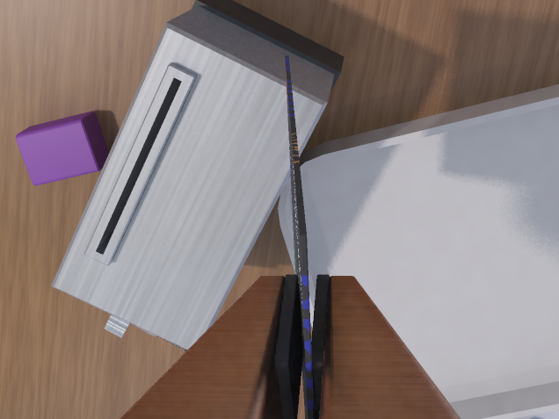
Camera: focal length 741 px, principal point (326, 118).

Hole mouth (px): (137, 169)
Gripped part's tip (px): (291, 161)
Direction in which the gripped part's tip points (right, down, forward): [-0.07, -0.34, 0.94]
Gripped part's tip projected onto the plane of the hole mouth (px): (296, 147)

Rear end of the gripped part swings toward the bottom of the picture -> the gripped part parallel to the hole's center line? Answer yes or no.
No

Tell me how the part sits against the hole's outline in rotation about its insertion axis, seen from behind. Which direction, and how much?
Counterclockwise, 28.1 degrees

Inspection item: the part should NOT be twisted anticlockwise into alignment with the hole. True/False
True

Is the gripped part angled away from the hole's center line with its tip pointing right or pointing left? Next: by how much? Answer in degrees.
Left, 7.8 degrees

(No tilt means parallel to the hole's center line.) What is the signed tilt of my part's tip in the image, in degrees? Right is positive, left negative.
-7.8°

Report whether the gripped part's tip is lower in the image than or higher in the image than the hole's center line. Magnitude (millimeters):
Higher, 6.9 mm
